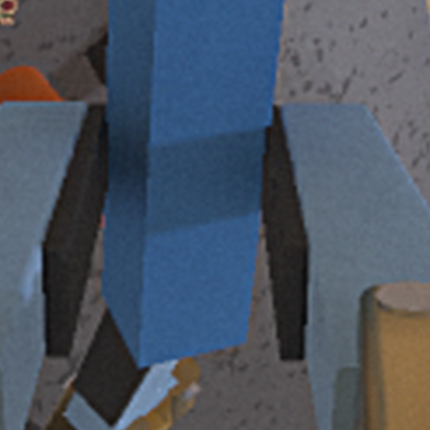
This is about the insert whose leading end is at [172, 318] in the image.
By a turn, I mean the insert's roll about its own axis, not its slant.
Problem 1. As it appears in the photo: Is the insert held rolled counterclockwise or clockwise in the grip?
counterclockwise
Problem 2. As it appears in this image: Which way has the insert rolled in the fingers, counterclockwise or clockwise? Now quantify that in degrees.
counterclockwise, 22°
